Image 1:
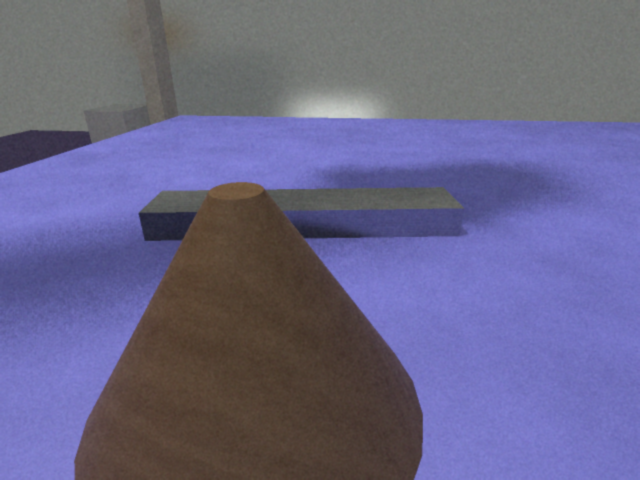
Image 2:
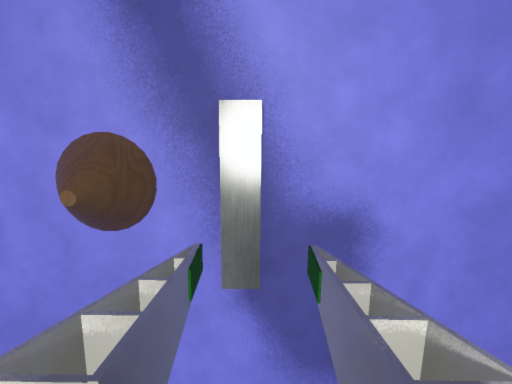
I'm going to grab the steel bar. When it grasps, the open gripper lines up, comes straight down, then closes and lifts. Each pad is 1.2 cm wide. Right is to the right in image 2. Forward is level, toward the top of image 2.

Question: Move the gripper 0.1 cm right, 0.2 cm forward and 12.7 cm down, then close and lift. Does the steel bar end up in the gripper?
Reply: No

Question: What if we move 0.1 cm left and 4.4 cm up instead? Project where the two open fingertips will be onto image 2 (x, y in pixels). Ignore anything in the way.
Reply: (174, 319) and (327, 322)

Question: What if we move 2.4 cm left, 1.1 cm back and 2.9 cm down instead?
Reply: (163, 255) and (249, 256)
